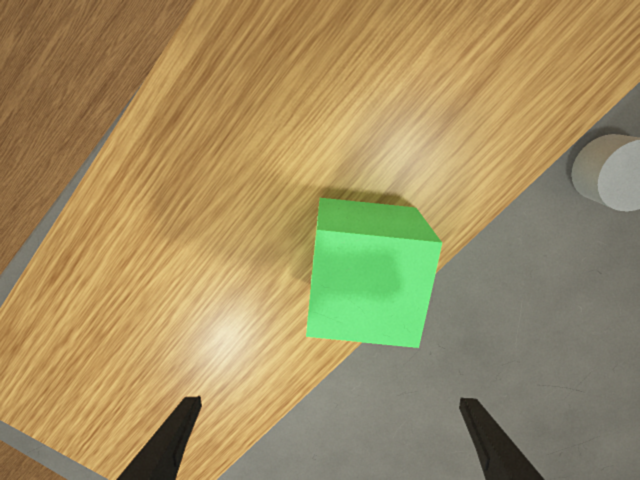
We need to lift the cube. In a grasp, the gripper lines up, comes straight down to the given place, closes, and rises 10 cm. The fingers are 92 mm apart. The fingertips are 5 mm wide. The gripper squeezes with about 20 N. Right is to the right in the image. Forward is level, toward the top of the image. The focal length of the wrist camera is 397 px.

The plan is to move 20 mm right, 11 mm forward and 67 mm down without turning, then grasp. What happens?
The fingers miss it, and close on air.

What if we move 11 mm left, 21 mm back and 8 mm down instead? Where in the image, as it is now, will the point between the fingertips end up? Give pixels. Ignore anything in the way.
[302, 429]

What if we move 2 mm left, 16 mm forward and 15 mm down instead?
[323, 339]
